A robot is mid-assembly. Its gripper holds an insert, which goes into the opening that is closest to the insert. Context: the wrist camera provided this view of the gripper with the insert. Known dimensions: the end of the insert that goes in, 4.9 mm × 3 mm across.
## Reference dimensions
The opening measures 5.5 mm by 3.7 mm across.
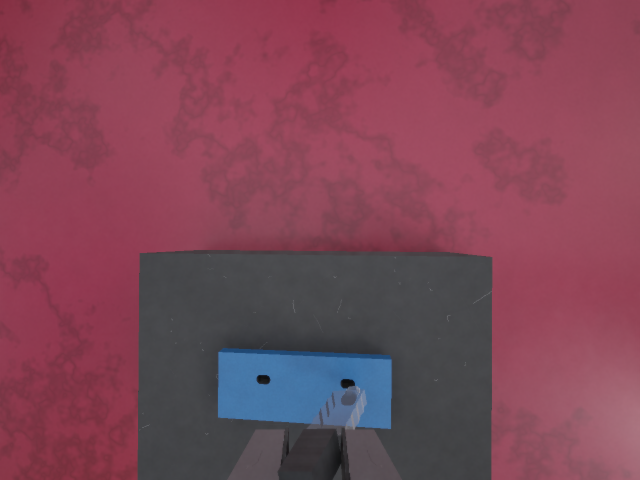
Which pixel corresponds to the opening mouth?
[347, 383]
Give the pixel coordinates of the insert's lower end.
[353, 390]
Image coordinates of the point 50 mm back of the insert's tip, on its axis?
[305, 474]
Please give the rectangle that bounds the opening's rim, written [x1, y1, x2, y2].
[340, 379, 354, 388]
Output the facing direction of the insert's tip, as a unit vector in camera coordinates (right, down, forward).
[0.32, 0.06, 0.95]
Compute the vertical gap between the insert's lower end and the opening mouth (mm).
2.3 mm
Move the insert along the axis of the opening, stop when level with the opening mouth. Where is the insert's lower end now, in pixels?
[353, 387]
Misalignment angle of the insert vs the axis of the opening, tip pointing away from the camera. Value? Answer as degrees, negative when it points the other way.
3
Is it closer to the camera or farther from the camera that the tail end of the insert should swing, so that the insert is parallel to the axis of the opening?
Farther
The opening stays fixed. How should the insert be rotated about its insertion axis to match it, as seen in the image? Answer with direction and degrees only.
clockwise 12 degrees
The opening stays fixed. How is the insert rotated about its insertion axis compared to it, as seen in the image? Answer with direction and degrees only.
counterclockwise 12 degrees
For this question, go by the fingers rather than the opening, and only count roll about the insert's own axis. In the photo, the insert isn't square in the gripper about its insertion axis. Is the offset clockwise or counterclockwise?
Counterclockwise
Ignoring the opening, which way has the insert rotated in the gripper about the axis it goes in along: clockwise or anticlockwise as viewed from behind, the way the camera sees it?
anticlockwise
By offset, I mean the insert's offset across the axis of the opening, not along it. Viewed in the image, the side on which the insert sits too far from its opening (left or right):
Right
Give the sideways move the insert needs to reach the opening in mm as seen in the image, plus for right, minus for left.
-2.4 mm
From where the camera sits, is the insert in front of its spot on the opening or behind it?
behind
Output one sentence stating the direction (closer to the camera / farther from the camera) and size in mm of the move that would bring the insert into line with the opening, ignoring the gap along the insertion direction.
Move it 1.1 mm closer to the camera.
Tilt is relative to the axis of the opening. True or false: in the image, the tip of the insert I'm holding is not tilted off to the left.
True
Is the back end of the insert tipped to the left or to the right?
left
